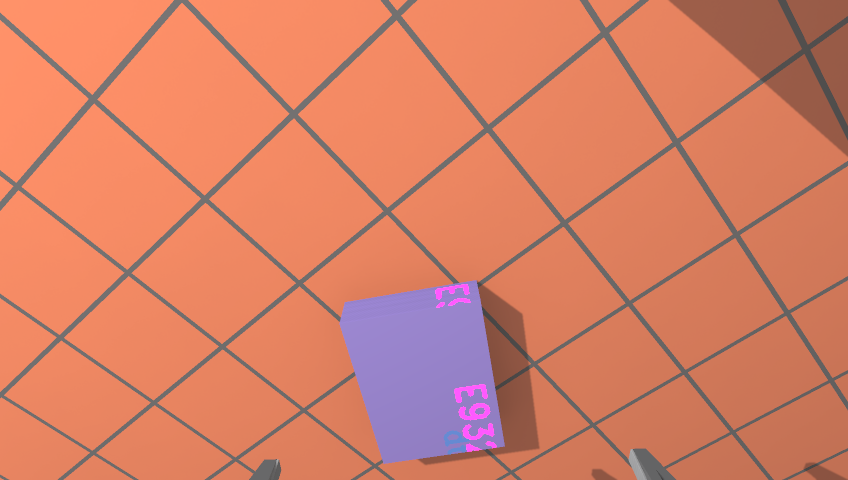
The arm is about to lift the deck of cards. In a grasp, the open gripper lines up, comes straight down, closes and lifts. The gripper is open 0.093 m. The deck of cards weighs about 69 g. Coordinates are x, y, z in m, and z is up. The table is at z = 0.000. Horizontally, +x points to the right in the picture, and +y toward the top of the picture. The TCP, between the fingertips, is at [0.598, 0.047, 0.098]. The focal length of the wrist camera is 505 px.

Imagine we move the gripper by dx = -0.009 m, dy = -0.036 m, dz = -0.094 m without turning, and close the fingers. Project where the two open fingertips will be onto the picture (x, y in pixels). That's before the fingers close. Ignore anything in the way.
[320, 351] and [520, 345]

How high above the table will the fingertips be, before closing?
0.004 m

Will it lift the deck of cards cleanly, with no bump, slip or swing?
Yes.
